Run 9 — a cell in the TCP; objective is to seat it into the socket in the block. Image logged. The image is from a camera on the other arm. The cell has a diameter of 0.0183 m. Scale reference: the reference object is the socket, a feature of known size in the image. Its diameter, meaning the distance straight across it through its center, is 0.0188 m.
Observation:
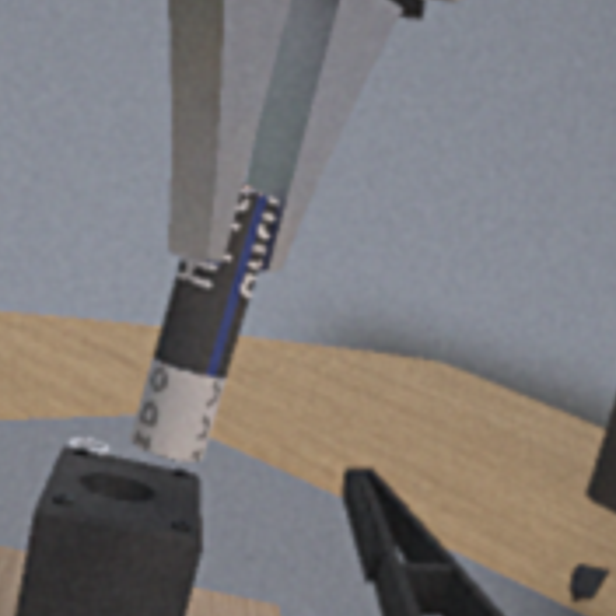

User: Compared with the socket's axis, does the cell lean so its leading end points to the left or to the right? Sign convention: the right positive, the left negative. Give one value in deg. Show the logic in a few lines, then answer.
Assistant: Leading end at (165, 449)
30 mm back along its center line: (200, 330)
If it were straight, that would be at (193, 329)
The difference has a component of 7.0 px to the right
At about 4.26 px/mm, that's 7.0 / 4.26 = 1.6 mm
Its top leans asin(1.6 / 30) = 3° that way, so its leading end points to the left
Answer: -3
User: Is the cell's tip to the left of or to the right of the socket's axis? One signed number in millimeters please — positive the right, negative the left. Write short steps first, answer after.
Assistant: Leading end at (165, 449), socket at (117, 487)
Gap along the axis ≈ 9.7 mm
Pushed straight in, it lands at (157, 486)
Its miss has a component of 38.6 px to the right
Scale that way ≈ 4.14 px/mm
Offset = 38.6 / 4.14 = 9.3 mm
Answer: 9.3
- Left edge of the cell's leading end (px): (129, 439)
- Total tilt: 4 degrees
